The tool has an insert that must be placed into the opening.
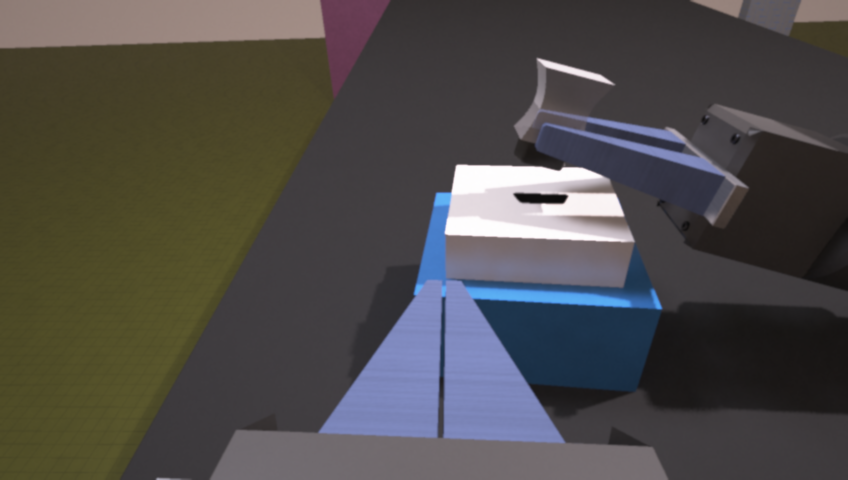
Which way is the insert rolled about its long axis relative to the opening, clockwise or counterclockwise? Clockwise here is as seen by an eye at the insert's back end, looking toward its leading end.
Counterclockwise
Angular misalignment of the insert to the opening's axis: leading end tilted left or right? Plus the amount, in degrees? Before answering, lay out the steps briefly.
Leading end at [539, 164]
30 mm back along its center line: [561, 106]
If it were straight, that would be at [545, 106]
The difference has a component of 15.8 px right
At about 2.17 px/mm, that's 15.8 / 2.17 = 7.3 mm
Its back end leans asin(7.3 / 30) = 14° that way, so its leading end points left
So: Left, 14 degrees
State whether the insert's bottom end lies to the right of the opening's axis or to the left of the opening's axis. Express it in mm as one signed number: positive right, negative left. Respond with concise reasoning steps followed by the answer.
Leading end at [539, 164], opening at [541, 198]
Gap along the axis ≈ 20.2 mm
Pushed straight in, it lands at [535, 199]
Its miss has a component of 5.2 px left
Scale that way ≈ 1.93 px/mm
Offset = 5.2 / 1.93 = 2.7 mm
So: -2.7
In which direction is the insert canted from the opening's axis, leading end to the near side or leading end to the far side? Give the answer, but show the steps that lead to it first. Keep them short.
If it were straight, the insert would be seen about 65° from end-on
It's seen about 74° from end-on
Its back end leans 74 - 65 = 9° to the far side, so its leading end points to the near side
So: Near side
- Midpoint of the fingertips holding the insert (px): [536, 128]
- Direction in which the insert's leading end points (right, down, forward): [-0.23, 0.85, 0.48]
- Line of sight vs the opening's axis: 61 degrees
